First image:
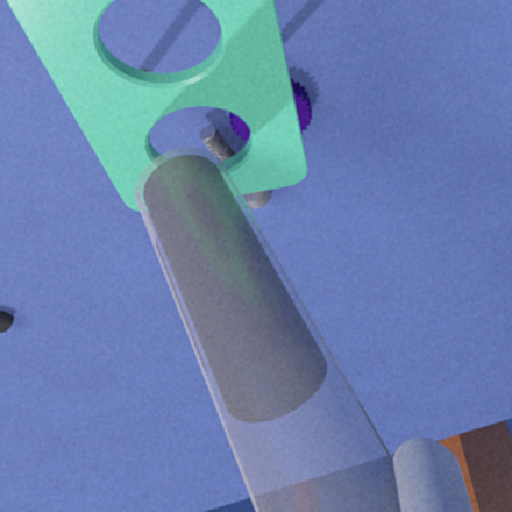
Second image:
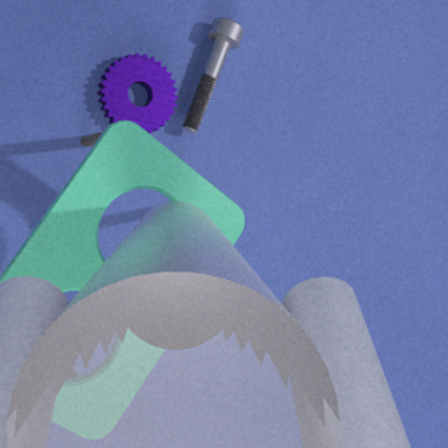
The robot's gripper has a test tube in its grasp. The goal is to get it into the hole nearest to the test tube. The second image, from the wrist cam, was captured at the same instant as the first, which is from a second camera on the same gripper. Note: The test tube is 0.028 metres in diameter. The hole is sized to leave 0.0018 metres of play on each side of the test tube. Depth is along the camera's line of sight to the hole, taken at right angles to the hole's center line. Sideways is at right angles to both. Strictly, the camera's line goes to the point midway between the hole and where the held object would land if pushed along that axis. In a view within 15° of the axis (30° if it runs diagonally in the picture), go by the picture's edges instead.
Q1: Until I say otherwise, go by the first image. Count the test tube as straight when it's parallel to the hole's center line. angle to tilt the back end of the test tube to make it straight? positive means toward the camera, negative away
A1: -15°

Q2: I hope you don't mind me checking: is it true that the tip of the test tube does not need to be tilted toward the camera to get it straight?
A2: No

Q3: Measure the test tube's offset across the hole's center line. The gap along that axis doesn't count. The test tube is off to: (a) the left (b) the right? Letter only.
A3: a

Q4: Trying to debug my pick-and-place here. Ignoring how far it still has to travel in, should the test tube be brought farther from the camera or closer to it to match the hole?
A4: Closer

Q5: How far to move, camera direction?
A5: 4.4 mm toward the camera.

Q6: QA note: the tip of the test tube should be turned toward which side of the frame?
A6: Right

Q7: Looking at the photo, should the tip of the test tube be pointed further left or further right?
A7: It should be pointed further right.
